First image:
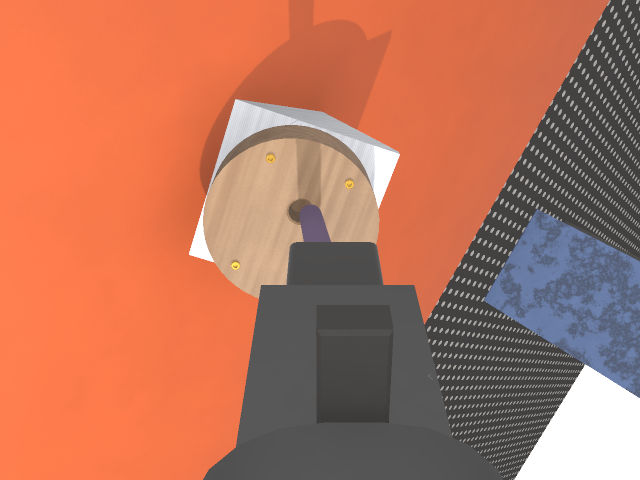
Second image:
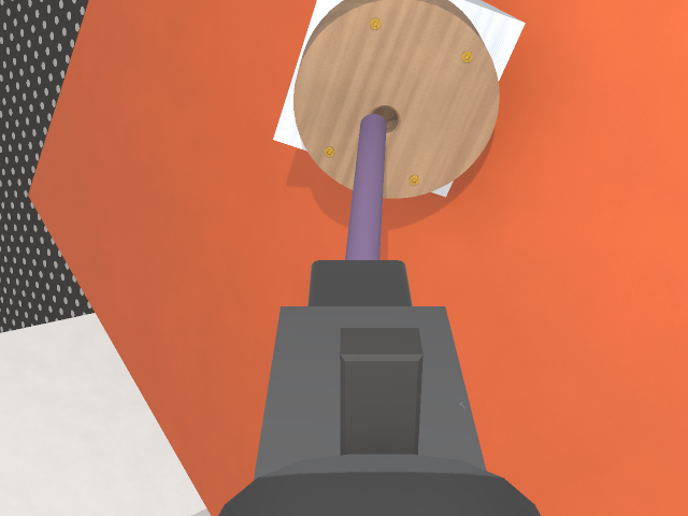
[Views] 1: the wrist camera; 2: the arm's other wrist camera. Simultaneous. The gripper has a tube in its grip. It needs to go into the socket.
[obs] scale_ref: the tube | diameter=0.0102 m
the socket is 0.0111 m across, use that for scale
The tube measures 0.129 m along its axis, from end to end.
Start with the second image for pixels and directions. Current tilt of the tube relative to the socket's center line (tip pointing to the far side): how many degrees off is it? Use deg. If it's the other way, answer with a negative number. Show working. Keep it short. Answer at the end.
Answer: If it were straight, the tube would be seen about 20° from end-on
It's seen about 26° from end-on
Its tail end leans 26 - 20 = 6° to the far side, so its tip points to the near side
Final answer: -6
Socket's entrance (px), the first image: (300, 211)
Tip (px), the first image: (310, 215)
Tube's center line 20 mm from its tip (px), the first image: (313, 226)
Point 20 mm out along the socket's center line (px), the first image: (300, 226)
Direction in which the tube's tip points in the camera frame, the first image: [-0.07, -0.25, 0.96]
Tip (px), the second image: (373, 125)
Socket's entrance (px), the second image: (384, 120)
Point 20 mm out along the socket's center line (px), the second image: (385, 138)
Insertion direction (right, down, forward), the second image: [0.03, -0.50, 0.87]
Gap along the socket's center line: 5.6 mm
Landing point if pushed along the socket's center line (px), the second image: (373, 120)
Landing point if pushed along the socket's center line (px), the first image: (310, 211)
